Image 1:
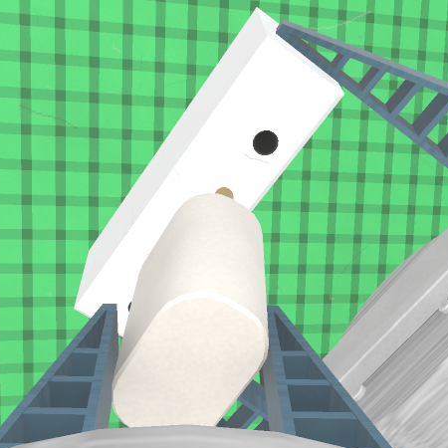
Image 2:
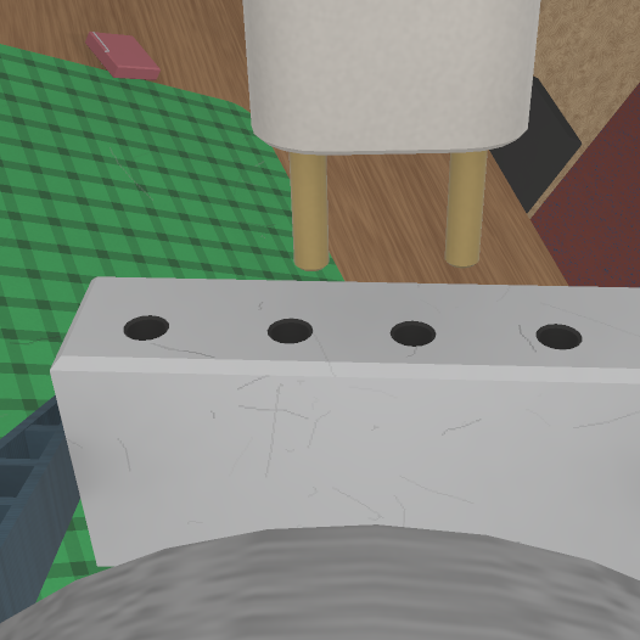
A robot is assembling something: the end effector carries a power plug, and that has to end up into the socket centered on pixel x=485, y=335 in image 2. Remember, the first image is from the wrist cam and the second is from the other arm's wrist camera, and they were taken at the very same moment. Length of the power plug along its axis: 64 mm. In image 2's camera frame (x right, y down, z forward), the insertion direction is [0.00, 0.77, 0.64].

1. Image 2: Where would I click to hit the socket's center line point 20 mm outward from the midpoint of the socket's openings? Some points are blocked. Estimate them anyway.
(500, 192)

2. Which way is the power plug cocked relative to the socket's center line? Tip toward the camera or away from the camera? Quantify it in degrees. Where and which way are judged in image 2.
Toward, 3°

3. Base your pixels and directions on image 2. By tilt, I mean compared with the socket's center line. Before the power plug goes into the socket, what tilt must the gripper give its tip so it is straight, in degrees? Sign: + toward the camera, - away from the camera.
-3°

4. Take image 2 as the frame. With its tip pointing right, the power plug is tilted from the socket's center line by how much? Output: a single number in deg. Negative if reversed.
1

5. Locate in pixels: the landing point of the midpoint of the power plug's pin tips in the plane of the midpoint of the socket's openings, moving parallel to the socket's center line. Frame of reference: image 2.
(385, 324)

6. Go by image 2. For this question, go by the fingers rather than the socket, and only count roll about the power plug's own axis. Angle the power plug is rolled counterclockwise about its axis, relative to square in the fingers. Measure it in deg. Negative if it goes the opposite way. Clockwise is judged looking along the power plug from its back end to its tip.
-30

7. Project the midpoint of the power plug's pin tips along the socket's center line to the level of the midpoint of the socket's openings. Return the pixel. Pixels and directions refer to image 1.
(202, 213)

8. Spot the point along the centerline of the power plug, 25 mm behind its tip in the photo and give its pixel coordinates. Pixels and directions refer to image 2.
(389, 59)

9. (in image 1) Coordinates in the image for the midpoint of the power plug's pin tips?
(202, 228)

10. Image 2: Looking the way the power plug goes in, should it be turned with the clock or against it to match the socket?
With it

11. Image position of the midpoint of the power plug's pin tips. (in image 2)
(386, 263)

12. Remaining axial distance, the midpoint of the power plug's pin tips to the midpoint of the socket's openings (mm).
9.1 mm

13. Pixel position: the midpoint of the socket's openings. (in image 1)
(240, 175)

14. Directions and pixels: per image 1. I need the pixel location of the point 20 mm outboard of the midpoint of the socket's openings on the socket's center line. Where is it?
(245, 207)

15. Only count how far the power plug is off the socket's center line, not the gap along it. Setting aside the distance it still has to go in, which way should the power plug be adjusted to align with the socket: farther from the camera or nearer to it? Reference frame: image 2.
Nearer

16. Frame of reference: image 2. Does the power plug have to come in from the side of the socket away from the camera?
Yes

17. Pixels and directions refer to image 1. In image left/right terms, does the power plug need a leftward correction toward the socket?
No

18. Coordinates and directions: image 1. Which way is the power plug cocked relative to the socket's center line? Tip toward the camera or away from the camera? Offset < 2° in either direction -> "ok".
ok
